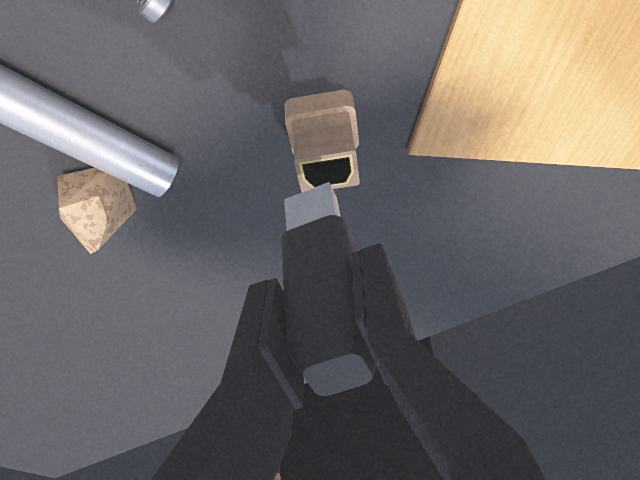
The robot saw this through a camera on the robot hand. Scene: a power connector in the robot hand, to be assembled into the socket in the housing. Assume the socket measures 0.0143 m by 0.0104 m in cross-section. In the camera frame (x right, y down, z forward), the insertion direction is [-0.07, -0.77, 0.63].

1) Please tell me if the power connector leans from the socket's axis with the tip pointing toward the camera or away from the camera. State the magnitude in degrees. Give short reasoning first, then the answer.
If it were straight, the power connector would be seen about 47° from end-on
It's seen about 37° from end-on
Its back end leans 47 - 37 = 10° toward the camera, so its tip points away from the camera
=> Away, 10°

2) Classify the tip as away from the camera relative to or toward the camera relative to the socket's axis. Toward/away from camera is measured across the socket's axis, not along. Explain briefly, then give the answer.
Tip at (313, 202), socket at (327, 172)
Gap along the axis ≈ 13.2 mm
Pushed straight in, it lands at (310, 170)
Its miss has a component of 3.9 px toward the camera
Scale that way ≈ 2.41 px/mm
Offset = 3.9 / 2.41 = 1.6 mm
=> Toward

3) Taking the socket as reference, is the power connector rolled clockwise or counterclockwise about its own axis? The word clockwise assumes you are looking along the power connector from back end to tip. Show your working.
Across its tip, its midline runs from (291, 211) to (335, 194)
Matched to the socket, that would run from (289, 207) to (336, 198)
So it's rolled about 13° counterclockwise
=> Counterclockwise

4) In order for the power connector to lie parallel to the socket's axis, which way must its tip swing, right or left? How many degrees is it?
Right, 2°
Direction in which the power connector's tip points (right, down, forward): [-0.09, -0.65, 0.76]
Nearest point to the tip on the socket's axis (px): (331, 204)
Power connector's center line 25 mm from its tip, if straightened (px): (319, 274)
